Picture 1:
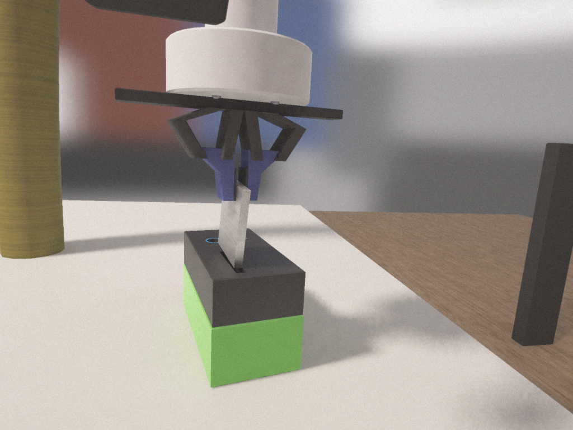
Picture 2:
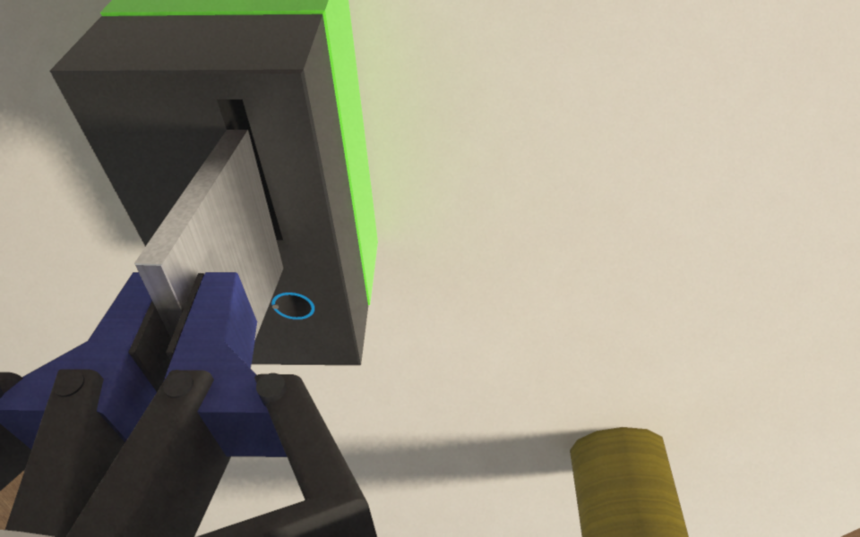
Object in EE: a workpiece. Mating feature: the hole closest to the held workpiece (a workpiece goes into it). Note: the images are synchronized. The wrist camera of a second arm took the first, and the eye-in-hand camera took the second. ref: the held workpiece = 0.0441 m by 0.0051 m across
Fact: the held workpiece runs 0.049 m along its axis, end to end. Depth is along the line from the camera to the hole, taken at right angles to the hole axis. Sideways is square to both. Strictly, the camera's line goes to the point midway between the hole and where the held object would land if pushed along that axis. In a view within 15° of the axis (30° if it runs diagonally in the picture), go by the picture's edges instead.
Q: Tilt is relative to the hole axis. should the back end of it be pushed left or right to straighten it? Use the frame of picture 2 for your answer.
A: right
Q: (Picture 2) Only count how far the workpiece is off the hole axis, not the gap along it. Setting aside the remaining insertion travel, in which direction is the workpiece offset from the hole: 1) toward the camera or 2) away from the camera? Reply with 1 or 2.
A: 2
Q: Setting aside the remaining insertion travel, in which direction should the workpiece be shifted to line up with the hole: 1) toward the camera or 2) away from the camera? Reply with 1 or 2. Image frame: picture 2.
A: 1
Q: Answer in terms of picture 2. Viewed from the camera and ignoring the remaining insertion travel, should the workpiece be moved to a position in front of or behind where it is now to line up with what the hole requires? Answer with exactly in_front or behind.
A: in_front
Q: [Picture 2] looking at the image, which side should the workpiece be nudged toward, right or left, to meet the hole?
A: left
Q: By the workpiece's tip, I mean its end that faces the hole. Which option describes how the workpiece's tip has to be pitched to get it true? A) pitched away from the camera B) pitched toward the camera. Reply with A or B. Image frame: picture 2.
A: B
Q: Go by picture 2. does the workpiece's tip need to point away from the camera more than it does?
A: no
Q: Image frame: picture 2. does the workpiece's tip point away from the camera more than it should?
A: yes
